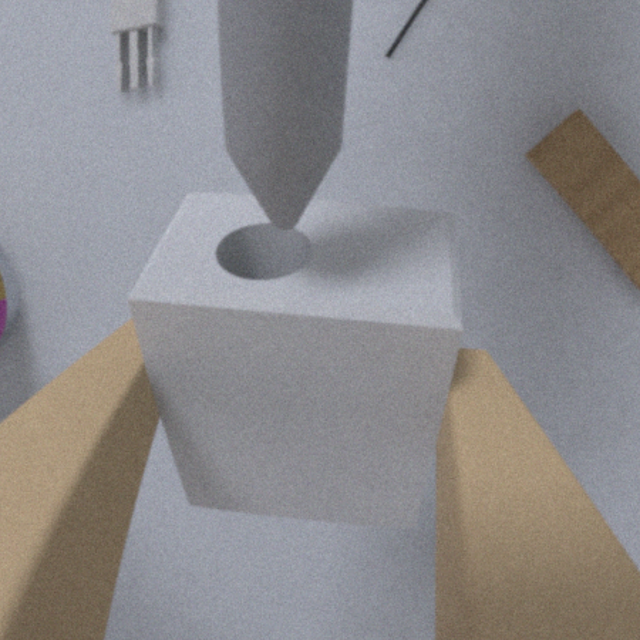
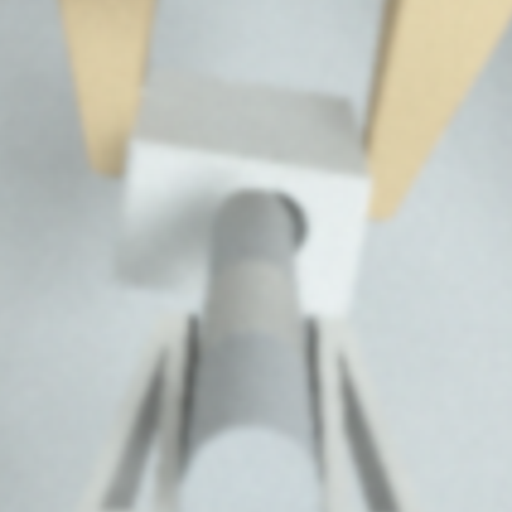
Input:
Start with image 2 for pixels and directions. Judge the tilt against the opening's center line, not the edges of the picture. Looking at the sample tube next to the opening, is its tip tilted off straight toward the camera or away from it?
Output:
Its tip is tilted off away from the camera.

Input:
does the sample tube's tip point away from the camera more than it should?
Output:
yes

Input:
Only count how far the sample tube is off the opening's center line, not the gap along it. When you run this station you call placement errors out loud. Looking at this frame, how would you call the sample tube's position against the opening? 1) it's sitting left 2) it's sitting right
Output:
1

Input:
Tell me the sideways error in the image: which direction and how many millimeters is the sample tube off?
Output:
Left, 2.9 mm

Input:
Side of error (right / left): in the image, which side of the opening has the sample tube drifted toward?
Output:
Left

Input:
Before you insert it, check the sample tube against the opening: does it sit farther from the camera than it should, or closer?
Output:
Closer

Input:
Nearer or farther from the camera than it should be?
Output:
nearer
